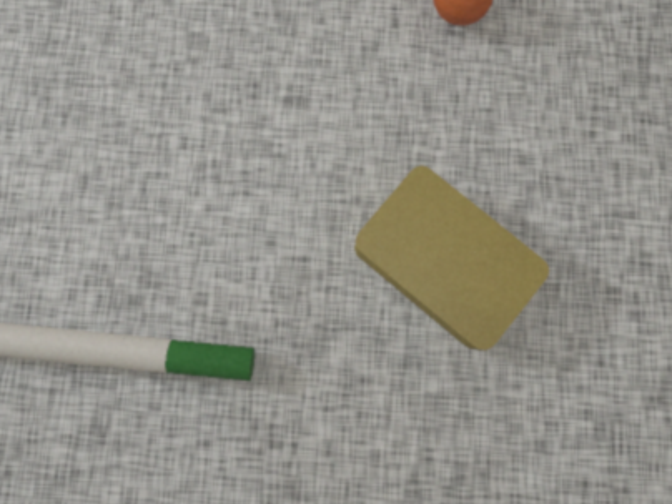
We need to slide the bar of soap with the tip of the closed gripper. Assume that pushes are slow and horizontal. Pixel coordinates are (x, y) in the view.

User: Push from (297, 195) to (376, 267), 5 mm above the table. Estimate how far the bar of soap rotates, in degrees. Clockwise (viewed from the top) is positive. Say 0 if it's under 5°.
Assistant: -14
